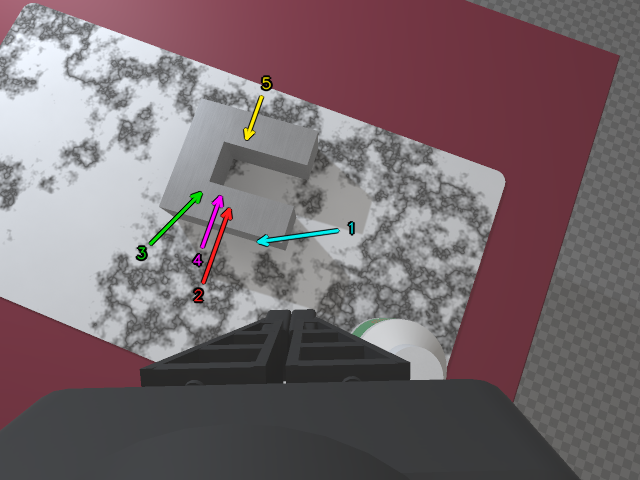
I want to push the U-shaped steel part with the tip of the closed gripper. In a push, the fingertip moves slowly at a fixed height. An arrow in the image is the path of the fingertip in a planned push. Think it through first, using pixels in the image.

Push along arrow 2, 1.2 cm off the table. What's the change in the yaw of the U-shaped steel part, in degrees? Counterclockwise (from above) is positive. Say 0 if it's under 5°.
Center of mass: (238, 174)
Path: (203, 282) to (229, 209)
Looking along the push, its line passes 0.1 cm right of the center of mass.
That leaves almost no lever to turn it.
Answer: 0
